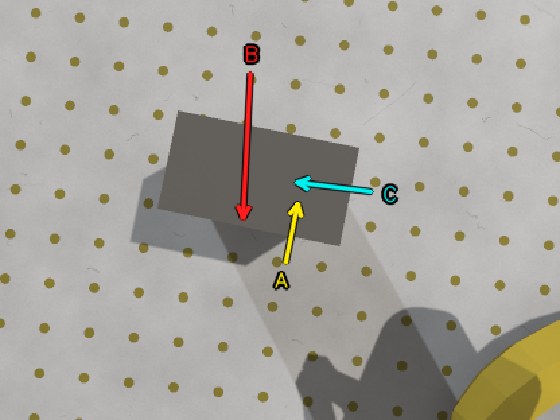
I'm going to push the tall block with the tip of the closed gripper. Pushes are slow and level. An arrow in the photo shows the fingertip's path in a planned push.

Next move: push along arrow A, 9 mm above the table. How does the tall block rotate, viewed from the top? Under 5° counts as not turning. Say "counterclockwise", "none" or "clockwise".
counterclockwise
